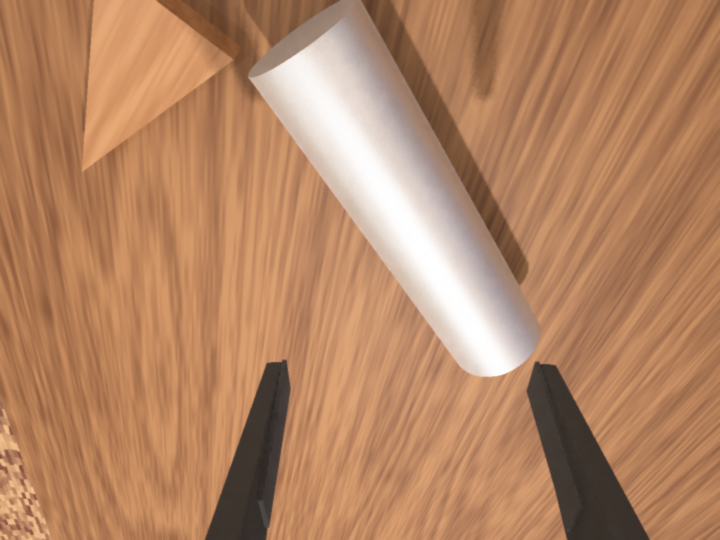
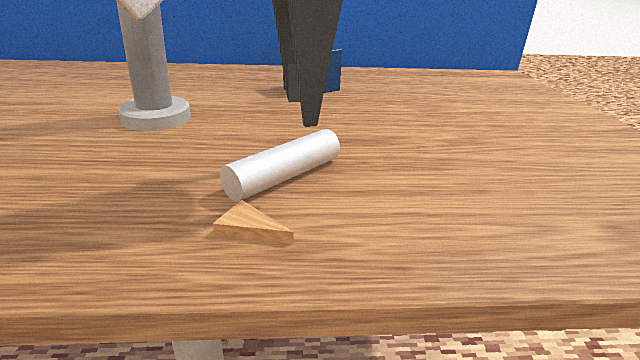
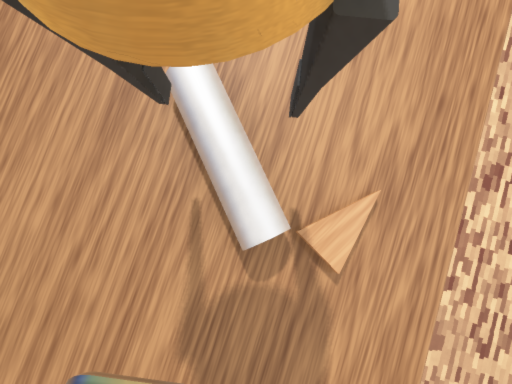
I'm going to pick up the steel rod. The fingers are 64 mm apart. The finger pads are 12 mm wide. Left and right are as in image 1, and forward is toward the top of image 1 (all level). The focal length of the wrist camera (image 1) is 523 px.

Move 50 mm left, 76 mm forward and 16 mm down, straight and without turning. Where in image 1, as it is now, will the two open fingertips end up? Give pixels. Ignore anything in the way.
(23, 58) and (338, 56)

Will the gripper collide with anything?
No

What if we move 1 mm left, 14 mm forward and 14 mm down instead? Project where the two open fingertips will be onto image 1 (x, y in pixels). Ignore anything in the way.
(288, 302) and (526, 303)

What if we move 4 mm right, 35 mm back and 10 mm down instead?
(313, 424) and (513, 426)

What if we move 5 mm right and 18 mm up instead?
(298, 431) and (567, 434)

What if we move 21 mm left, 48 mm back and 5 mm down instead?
(238, 458) and (431, 460)

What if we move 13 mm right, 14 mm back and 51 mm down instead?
(345, 291) and (524, 291)

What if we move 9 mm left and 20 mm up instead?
(239, 439) and (510, 442)

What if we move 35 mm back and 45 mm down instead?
(311, 342) and (482, 344)
